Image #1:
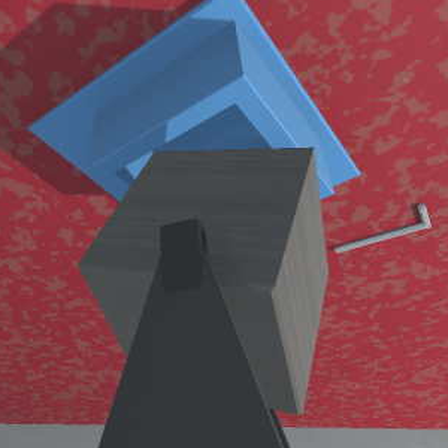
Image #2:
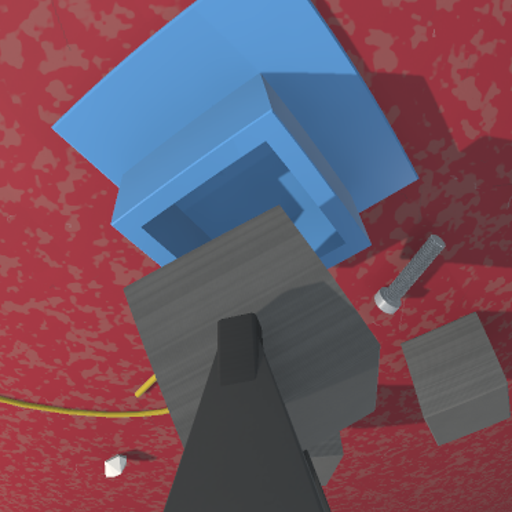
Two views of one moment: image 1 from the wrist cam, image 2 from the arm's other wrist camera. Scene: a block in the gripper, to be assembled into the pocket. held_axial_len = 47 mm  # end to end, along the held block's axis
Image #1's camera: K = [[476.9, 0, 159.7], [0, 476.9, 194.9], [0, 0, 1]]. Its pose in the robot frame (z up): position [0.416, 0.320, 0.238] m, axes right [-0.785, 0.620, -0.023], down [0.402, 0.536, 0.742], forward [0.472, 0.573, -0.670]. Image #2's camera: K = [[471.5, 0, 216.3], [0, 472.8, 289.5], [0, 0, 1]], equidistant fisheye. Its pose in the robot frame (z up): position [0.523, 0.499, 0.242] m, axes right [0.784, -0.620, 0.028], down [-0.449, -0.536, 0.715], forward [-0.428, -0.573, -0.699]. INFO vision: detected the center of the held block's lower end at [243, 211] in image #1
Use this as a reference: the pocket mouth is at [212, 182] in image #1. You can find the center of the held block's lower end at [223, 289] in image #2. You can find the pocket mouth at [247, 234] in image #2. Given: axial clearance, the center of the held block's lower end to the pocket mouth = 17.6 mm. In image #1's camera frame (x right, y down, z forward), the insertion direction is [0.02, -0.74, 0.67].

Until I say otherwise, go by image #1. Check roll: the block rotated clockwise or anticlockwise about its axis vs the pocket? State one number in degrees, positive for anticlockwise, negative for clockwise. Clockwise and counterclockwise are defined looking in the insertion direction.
-20

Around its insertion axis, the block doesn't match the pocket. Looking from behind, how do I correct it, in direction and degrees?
Counter-clockwise by 20°

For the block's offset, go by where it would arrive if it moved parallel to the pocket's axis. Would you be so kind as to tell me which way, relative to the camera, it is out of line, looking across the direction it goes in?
Toward the camera

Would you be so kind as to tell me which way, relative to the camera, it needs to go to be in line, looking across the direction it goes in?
Away from the camera

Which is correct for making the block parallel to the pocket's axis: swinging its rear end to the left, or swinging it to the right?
Right

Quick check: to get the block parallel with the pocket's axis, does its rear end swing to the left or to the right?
Right

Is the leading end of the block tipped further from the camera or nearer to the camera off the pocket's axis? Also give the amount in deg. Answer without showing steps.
9° further

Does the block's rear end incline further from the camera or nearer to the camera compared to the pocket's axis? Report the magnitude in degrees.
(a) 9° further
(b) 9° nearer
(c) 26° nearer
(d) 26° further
b

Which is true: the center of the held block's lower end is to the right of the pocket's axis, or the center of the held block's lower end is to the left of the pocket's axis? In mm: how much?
8.8 mm right

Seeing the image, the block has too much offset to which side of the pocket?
The right

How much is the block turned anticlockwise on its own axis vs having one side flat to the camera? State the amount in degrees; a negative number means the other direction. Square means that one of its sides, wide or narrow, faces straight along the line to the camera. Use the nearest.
26
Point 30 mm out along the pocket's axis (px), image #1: [217, 257]
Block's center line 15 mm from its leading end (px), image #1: [229, 246]
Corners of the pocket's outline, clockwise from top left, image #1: [113, 172], [235, 103], [307, 191], [195, 240]
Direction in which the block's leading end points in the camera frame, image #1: [0.38, -0.63, 0.68]
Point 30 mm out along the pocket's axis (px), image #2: [255, 306]
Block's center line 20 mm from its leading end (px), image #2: [252, 343]
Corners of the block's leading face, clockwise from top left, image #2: [125, 286], [276, 206], [299, 292], [183, 354]
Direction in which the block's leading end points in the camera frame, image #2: [-0.38, -0.72, 0.58]
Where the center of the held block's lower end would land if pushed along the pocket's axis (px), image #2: [221, 250]
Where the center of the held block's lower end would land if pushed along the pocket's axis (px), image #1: [238, 169]

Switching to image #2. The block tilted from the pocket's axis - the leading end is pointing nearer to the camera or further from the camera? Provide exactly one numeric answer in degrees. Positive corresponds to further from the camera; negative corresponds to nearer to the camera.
-7

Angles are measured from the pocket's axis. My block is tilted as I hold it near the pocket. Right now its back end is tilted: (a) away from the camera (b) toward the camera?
a
